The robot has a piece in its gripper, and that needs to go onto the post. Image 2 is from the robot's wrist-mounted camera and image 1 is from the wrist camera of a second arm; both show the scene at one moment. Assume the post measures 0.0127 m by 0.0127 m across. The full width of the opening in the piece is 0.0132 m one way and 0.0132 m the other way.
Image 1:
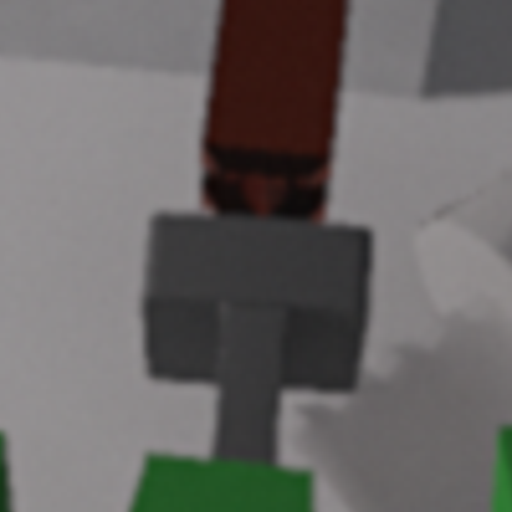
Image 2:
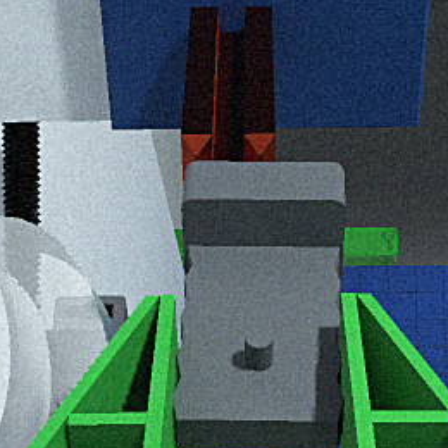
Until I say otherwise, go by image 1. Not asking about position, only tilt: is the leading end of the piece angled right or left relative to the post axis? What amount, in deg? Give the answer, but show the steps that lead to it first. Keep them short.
Leading end at (259, 264)
10 mm back along its center line: (252, 364)
If it were straight, that would be at (247, 362)
The difference has a component of 4.7 px right
At about 11.1 px/mm, that's 4.7 / 11.1 = 0.4 mm
Its back end leans asin(0.4 / 10) = 2° that way, so its leading end points left
So: Left, 2°
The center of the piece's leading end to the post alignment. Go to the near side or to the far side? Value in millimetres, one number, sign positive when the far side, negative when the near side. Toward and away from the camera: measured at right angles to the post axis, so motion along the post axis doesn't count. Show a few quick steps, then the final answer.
Image 1: leading end at (259, 264), post at (262, 200)
Image 2: leading end at (264, 224), post at (228, 182)
Let g be the gap along the axis, d the offset away from image 1's camera, and s the offset to the right in image 1
s ≈ 0.4 mm
In image 1 it looks 5.9 mm out along the axis: 0.88 g + 0.48 d = 5.9
In image 2 it looks 4.8 mm across the axis (right is positive): -1.0 d + 0.01 s = 4.8
Solving: g = 9.3 mm, d = -4.8 mm
So: 4.8
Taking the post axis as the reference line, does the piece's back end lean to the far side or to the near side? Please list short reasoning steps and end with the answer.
If it were straight, the piece would be seen about 63° from end-on
It's seen about 65° from end-on
Its back end leans 65 - 63 = 2° to the far side, so its leading end points to the near side
So: Far side
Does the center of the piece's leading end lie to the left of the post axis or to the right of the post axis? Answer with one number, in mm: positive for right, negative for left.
0.4
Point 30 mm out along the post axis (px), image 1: (227, 490)
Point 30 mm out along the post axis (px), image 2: (225, 320)
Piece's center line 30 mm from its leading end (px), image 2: (259, 383)
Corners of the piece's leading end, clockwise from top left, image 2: (185, 159), (344, 160), (338, 285), (191, 283)
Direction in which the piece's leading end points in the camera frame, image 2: [0.04, -0.69, 0.73]
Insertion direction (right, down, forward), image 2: [0.01, -0.66, 0.75]
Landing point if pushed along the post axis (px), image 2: (264, 185)
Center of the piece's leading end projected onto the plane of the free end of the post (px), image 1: (270, 176)
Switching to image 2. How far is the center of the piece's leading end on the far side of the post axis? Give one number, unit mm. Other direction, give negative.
0.5
